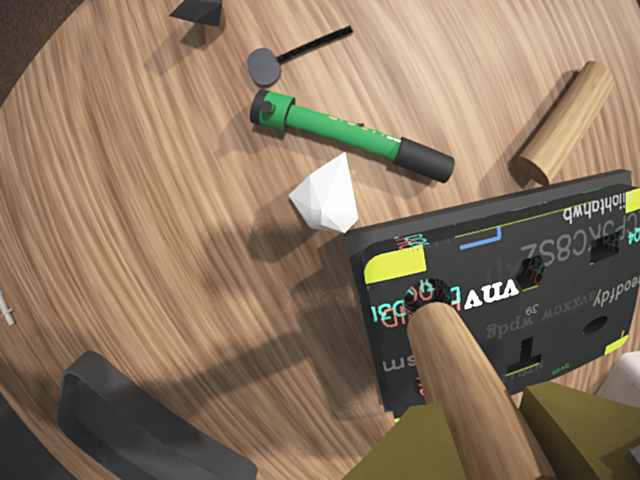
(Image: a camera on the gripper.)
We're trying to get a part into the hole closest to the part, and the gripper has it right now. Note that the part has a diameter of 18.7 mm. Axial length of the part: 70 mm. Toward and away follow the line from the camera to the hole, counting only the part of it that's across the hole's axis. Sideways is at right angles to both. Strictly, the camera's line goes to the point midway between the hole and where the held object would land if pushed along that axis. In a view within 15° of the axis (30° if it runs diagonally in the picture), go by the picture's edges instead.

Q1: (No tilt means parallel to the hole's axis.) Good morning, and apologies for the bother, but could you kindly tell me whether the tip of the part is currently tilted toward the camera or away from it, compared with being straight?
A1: Away

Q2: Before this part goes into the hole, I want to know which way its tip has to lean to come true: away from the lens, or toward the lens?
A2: Toward the lens

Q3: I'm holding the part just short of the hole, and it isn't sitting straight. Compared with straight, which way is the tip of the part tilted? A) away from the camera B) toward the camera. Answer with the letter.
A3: A

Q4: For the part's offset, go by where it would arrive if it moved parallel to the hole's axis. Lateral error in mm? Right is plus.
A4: -2.3 mm
